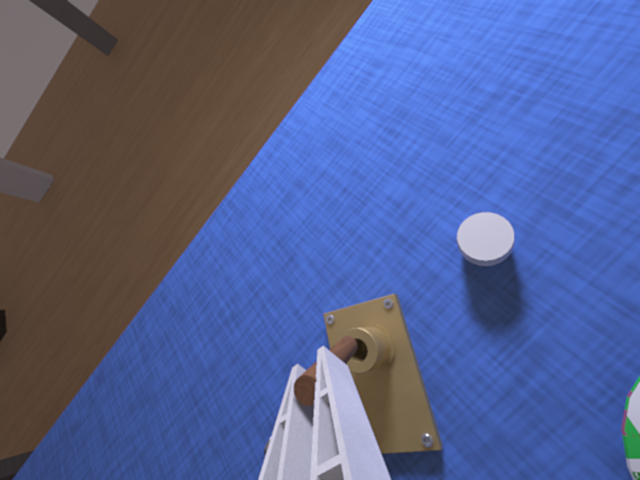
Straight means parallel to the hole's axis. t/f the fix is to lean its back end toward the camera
false
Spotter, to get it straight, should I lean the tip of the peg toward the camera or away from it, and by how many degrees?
Toward the camera, 8°
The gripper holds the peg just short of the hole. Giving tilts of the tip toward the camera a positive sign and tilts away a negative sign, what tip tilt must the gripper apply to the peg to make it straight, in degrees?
+8°
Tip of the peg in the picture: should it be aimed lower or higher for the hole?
lower
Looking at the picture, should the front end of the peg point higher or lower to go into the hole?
lower
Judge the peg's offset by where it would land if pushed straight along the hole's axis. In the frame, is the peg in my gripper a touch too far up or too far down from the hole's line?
up
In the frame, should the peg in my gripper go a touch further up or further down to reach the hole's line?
down
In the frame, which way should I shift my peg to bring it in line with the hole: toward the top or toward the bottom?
bottom
